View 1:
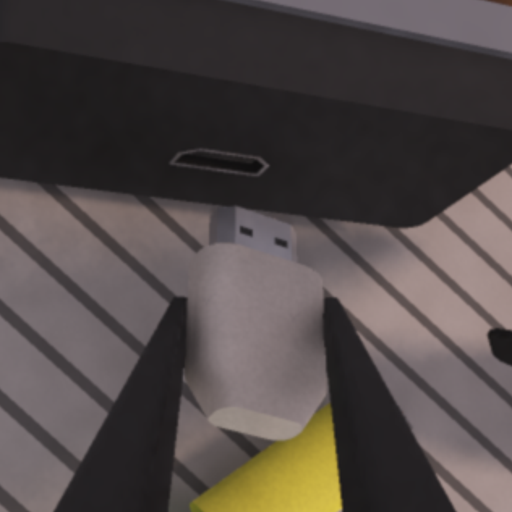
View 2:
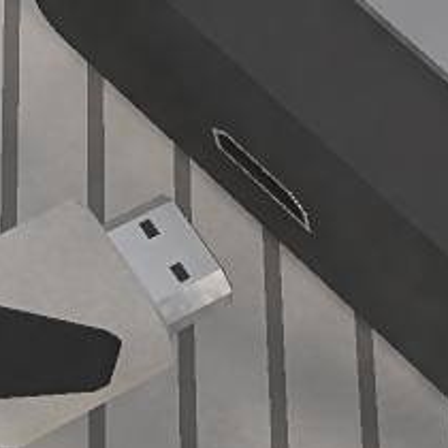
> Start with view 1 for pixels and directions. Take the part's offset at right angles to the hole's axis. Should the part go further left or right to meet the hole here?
left
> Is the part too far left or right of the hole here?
right
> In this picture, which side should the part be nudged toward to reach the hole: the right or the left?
It should be nudged toward the left.
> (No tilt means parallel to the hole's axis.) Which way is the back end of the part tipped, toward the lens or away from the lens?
Toward the lens
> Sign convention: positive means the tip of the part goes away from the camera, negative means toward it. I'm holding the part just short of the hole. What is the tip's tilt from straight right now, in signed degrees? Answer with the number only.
11.9
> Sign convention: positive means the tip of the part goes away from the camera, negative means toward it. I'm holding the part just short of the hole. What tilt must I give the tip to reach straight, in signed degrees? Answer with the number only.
-11.9
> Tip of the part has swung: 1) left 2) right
2
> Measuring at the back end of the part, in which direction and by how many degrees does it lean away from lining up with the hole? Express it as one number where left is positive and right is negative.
+4.2°
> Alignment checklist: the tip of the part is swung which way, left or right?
right
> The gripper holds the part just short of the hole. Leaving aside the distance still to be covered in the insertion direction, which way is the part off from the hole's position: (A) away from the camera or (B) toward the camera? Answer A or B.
B
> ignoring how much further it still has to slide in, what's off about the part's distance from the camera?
it's too close
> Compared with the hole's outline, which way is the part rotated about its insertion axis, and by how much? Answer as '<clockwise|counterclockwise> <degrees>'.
clockwise 4.4
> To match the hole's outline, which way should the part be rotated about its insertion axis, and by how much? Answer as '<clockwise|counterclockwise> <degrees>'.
counterclockwise 4.4
